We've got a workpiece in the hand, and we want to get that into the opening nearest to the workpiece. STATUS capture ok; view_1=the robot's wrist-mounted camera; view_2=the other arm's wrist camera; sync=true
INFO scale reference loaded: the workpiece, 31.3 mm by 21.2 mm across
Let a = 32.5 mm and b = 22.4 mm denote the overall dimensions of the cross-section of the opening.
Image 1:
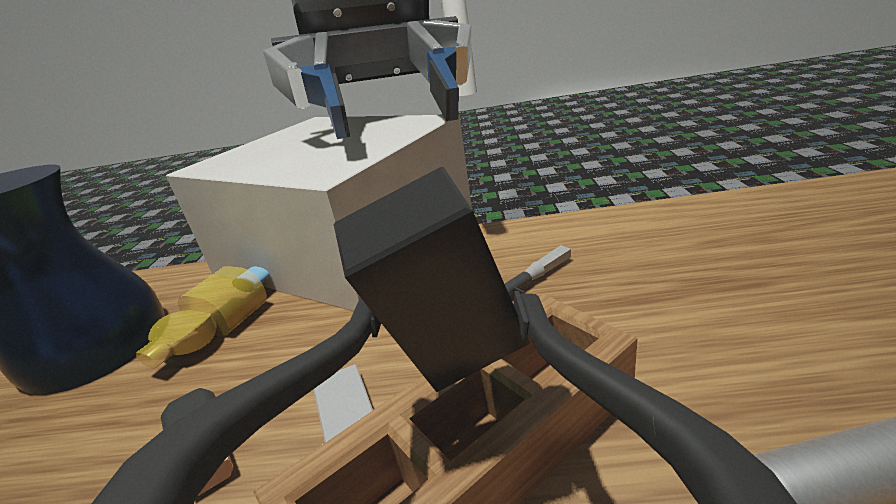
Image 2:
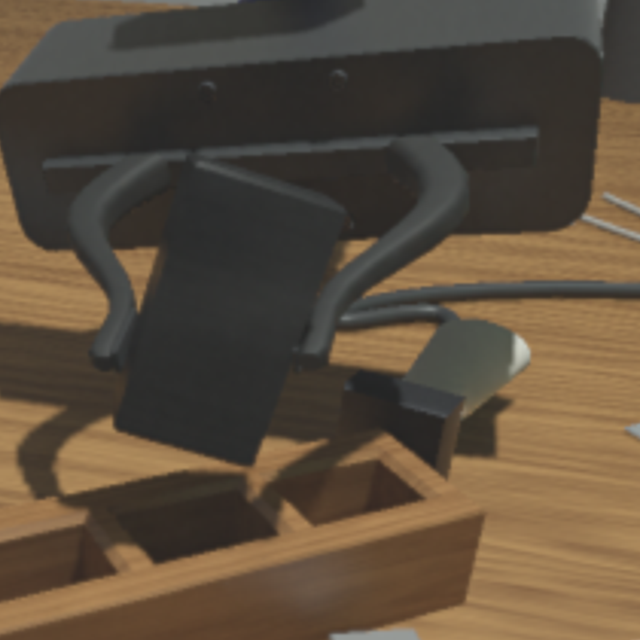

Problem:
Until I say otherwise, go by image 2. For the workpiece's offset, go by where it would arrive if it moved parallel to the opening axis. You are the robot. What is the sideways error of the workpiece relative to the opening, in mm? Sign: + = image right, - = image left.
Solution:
-5.6 mm
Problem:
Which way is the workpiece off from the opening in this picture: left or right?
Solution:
left
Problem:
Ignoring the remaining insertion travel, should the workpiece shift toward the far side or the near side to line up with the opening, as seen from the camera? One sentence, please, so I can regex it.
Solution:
It should shift toward the far side.
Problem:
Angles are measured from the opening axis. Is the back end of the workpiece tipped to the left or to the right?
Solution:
right
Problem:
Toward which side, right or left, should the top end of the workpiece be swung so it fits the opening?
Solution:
left
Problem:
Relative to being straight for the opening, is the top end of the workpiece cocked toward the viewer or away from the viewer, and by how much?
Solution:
Away from the viewer, 13°
